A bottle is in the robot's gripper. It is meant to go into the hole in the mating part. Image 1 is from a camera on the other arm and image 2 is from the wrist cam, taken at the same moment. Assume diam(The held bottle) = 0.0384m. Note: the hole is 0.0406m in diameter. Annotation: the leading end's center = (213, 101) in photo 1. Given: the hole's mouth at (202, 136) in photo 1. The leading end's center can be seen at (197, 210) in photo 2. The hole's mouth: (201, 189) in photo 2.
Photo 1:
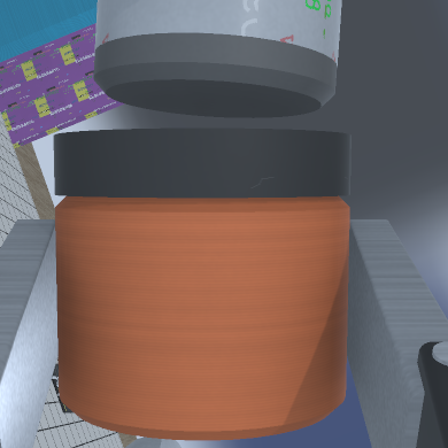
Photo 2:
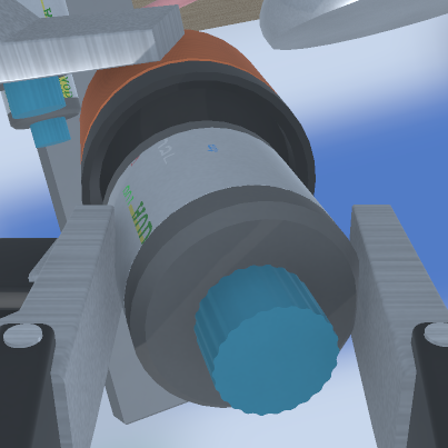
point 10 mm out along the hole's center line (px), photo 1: (202, 73)
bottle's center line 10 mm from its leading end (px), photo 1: (217, 37)
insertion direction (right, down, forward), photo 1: [0.00, 0.99, 0.12]
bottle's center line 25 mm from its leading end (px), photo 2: (229, 272)
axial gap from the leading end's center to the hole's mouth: 0.55 cm
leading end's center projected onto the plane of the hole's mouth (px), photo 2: (194, 199)
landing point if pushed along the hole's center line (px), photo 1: (213, 135)
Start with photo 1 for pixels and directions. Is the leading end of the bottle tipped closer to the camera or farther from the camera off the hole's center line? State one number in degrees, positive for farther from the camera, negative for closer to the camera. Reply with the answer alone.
-4
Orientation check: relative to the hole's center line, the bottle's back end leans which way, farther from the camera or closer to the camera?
farther
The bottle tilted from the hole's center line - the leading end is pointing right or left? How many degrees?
4 degrees left
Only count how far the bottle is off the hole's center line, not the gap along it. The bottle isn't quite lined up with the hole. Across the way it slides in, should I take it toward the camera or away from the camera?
away
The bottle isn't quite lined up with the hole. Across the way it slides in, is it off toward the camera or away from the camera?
toward
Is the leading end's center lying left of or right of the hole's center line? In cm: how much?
0.18 cm right
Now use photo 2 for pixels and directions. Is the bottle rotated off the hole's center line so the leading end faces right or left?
left
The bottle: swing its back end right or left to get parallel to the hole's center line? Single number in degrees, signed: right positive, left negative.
-4
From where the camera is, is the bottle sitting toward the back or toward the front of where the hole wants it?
back
